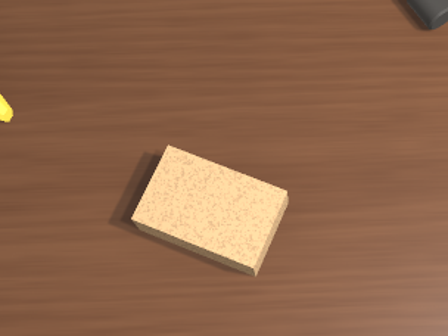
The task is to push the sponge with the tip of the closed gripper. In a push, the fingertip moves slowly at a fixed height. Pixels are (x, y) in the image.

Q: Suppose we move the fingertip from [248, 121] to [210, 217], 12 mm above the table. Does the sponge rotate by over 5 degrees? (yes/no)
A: no
